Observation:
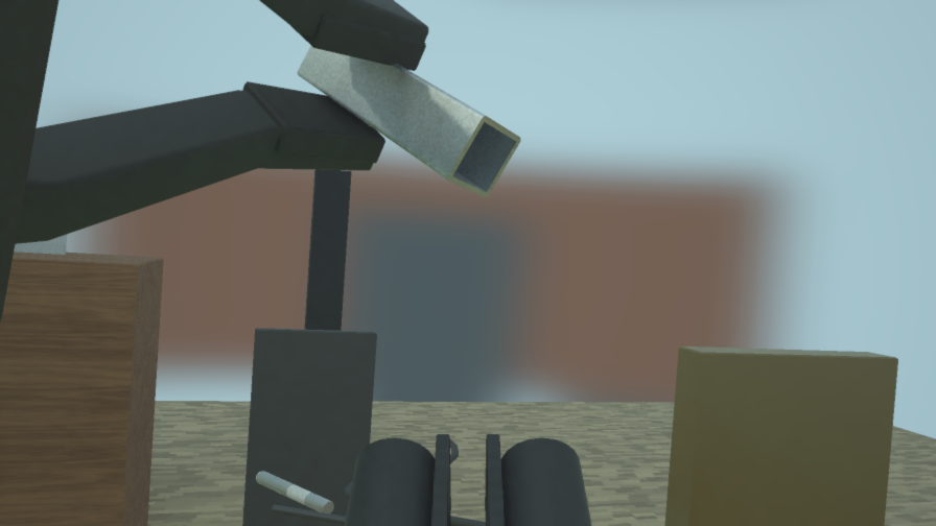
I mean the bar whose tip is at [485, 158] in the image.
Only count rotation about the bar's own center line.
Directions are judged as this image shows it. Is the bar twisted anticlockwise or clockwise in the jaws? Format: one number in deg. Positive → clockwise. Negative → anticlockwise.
14
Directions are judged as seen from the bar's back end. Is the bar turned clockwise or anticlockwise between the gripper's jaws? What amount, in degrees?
14 degrees anticlockwise
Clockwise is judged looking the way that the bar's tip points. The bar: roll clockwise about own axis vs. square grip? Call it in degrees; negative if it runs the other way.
-14
